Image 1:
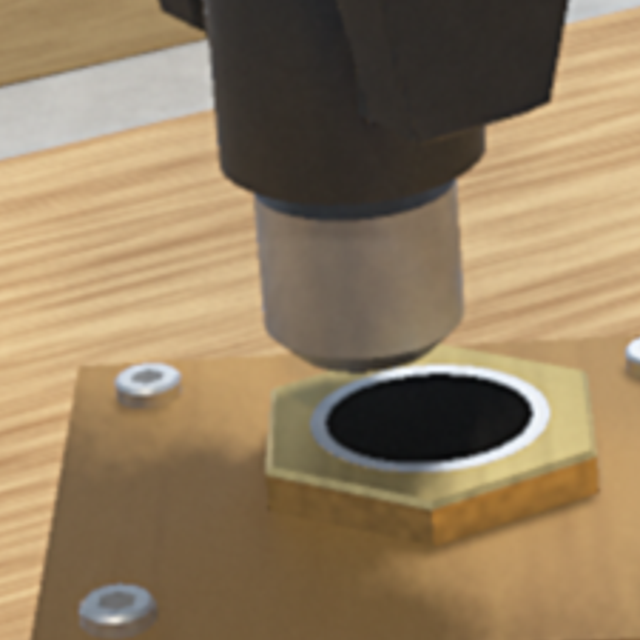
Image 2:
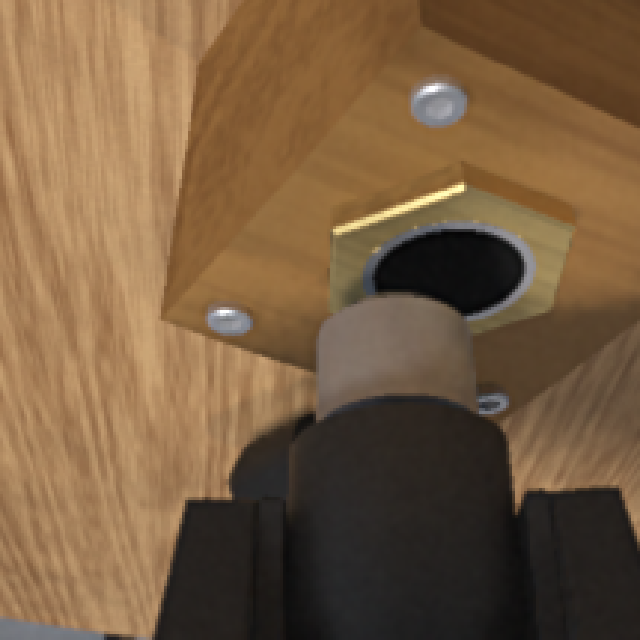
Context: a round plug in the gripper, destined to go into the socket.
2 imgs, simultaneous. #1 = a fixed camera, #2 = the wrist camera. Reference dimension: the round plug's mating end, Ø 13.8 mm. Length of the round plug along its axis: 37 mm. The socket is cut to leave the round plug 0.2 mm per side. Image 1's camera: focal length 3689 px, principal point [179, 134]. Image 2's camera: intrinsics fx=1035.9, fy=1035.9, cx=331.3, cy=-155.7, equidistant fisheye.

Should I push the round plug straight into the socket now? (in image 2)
Not yet. Shift the round plug 5 mm right and 1 mm toward the camera. Then push it straight in.
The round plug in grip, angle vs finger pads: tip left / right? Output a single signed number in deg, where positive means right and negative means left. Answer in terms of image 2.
0.0
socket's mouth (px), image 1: [429, 417]
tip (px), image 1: [366, 343]
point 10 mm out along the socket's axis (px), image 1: [420, 282]
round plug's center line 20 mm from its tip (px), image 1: [346, 68]
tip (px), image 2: [393, 321]
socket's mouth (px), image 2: [449, 276]
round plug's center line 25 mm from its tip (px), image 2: [404, 573]
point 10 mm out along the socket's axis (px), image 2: [457, 364]
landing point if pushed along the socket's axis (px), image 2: [392, 286]
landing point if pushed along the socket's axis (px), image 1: [369, 397]
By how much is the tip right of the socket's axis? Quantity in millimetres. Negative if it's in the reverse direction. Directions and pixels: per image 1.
-4
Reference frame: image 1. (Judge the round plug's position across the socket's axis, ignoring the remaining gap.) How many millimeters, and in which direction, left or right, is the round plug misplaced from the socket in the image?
4 mm, left
